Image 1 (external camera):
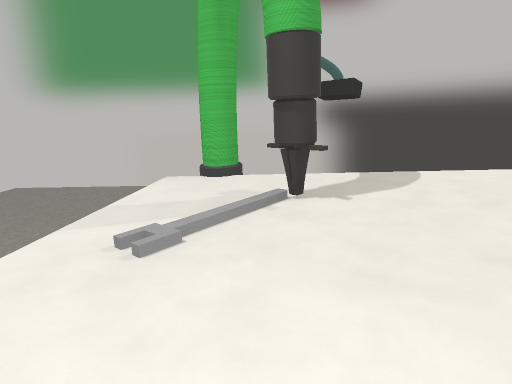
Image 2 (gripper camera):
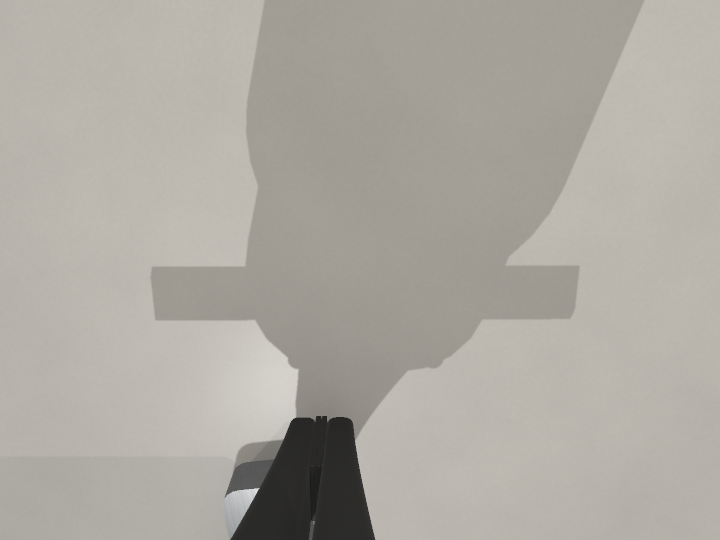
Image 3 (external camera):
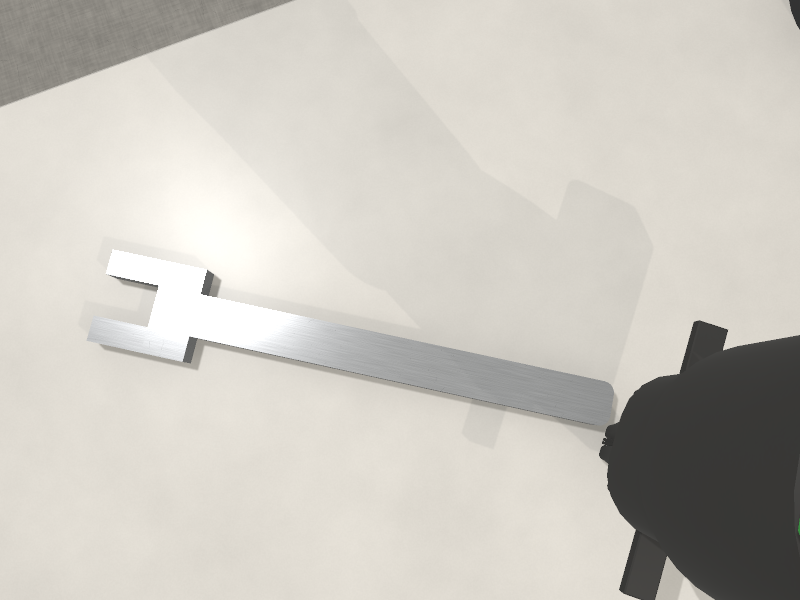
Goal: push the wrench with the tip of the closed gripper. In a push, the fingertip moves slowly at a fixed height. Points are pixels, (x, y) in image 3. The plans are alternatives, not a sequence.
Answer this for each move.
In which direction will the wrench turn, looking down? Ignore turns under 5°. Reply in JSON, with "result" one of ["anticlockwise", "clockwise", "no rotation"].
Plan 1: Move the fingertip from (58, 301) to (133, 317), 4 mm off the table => {"result": "no rotation"}
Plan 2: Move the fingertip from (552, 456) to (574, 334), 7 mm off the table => {"result": "anticlockwise"}
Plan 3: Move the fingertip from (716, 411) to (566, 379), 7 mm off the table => {"result": "no rotation"}
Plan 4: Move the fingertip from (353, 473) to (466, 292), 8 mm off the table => {"result": "anticlockwise"}
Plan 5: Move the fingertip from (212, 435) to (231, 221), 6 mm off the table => {"result": "clockwise"}
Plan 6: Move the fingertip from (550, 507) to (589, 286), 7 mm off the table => {"result": "anticlockwise"}
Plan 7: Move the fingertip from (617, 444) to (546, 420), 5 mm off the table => {"result": "no rotation"}
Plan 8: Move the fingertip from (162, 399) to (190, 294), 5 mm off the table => {"result": "clockwise"}
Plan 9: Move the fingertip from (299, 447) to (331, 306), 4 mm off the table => {"result": "clockwise"}
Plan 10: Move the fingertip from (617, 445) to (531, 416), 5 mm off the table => {"result": "no rotation"}
